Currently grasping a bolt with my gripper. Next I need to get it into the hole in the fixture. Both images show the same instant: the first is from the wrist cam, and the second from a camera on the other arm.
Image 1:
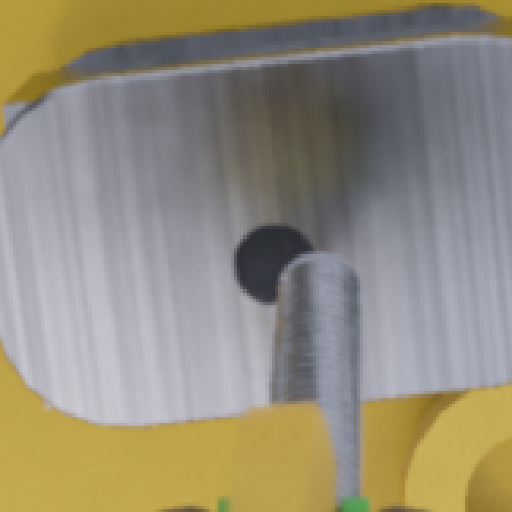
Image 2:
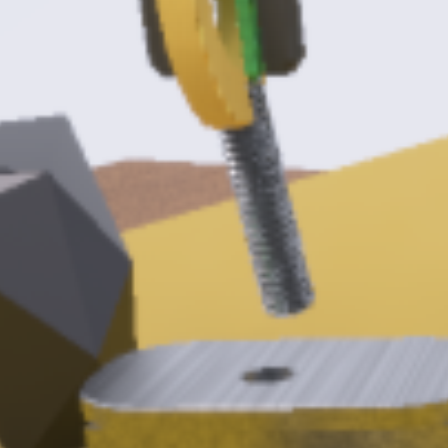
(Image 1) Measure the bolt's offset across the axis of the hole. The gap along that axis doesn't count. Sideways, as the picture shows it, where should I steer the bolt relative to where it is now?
Further left
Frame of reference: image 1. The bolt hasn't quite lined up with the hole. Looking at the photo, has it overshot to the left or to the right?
It has overshot to the right.
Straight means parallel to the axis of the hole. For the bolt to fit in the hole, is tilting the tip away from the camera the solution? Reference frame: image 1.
Yes
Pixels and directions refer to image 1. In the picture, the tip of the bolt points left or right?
right
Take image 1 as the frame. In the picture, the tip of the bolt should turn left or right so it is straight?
left
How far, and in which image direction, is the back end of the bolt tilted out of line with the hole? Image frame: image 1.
3° to the left
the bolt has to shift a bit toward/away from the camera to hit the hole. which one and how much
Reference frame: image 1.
away, 1 mm
